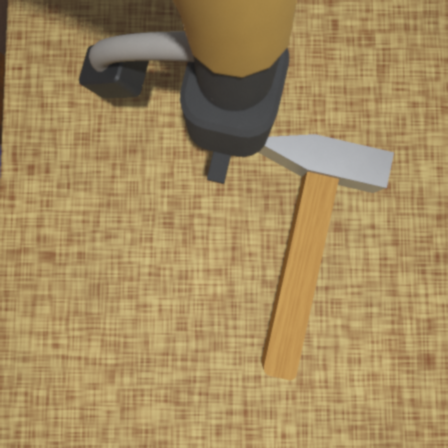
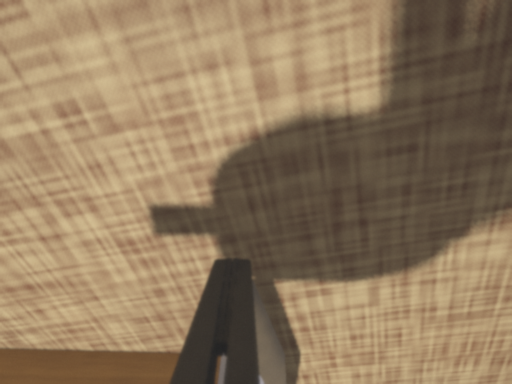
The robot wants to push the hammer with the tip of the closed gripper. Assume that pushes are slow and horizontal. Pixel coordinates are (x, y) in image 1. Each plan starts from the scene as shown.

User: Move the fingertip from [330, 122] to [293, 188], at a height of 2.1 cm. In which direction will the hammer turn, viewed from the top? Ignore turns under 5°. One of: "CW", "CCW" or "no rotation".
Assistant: CCW

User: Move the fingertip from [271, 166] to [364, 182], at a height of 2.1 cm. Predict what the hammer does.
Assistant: It slides, and turns counterclockwise by about 20° (seen from above).

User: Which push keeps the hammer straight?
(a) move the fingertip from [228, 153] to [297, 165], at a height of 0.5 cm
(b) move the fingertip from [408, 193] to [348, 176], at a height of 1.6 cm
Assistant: (b)

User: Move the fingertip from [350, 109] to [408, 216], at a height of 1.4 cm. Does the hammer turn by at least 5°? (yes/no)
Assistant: yes

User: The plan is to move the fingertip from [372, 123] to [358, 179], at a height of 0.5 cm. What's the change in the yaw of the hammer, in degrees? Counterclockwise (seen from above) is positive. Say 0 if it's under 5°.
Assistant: -25

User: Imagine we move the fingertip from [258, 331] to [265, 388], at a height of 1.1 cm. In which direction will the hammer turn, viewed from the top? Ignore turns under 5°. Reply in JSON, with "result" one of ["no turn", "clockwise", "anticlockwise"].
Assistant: {"result": "no turn"}

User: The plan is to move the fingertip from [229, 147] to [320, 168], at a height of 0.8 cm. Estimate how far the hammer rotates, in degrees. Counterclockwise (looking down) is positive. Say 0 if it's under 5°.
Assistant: -10

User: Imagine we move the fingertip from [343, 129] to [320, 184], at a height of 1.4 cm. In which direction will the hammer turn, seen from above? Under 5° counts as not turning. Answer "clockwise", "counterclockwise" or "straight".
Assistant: straight

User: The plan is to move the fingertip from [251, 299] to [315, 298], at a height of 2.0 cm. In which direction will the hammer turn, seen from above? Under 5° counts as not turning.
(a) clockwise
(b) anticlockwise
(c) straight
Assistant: b

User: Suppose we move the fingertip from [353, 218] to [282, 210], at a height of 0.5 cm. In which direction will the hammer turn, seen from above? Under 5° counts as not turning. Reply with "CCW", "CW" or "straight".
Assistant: CW

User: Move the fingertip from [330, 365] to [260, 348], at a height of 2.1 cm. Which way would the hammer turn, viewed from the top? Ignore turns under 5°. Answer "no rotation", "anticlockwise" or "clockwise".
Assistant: clockwise
